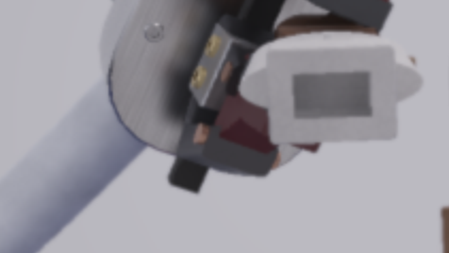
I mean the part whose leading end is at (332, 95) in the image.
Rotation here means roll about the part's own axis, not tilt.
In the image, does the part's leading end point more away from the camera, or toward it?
toward
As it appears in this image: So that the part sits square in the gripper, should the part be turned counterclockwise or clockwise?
clockwise
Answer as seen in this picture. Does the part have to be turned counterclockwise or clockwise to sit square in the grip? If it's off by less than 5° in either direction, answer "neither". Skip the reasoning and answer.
clockwise
